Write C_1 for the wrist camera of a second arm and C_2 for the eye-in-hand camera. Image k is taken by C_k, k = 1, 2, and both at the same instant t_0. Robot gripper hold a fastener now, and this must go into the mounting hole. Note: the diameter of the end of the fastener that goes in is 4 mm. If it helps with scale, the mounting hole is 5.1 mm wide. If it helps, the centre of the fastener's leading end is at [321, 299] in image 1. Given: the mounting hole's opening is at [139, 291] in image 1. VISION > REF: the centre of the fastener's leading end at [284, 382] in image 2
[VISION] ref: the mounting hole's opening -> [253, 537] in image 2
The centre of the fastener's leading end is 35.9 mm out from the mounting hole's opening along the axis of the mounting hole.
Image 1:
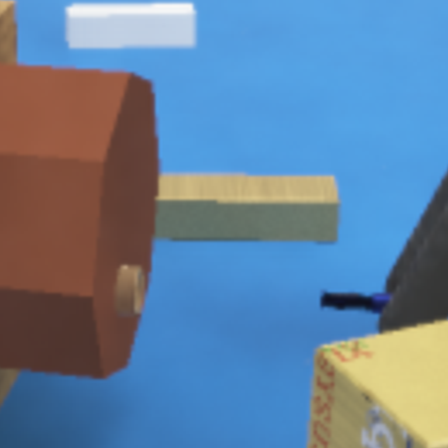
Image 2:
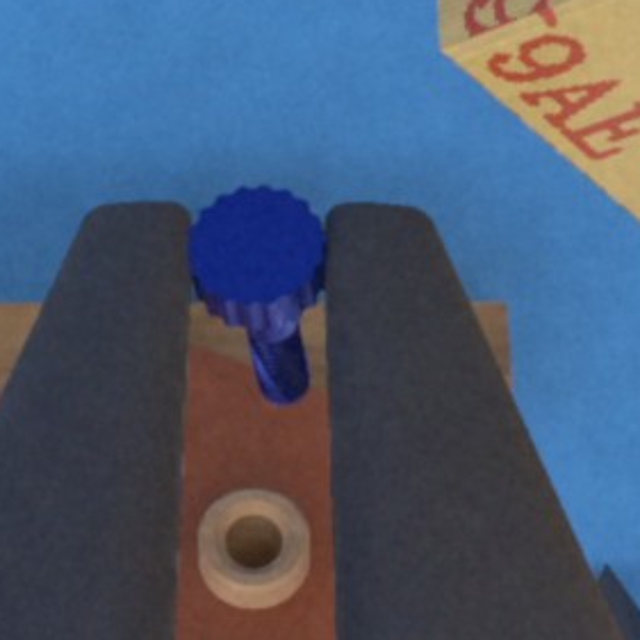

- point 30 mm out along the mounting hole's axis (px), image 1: [290, 307]
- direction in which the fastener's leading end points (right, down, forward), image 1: [-0.99, -0.07, 0.14]
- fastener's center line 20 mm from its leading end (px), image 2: [255, 246]
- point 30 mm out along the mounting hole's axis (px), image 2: [247, 375]
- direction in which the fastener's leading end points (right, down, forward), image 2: [0.11, 0.60, 0.79]
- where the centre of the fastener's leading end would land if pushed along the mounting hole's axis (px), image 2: [287, 577]
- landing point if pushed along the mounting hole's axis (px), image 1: [136, 281]
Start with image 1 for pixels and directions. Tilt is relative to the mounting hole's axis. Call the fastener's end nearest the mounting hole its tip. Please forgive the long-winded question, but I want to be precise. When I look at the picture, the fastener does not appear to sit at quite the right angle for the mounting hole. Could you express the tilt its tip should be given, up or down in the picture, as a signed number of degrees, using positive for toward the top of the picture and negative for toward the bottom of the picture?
+2°
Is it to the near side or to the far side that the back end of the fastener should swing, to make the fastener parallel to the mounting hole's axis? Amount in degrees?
near side, 5°
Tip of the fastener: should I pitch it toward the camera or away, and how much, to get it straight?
Away, 5°
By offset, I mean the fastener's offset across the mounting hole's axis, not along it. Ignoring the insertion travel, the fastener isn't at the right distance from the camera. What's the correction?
Move it farther from the camera.
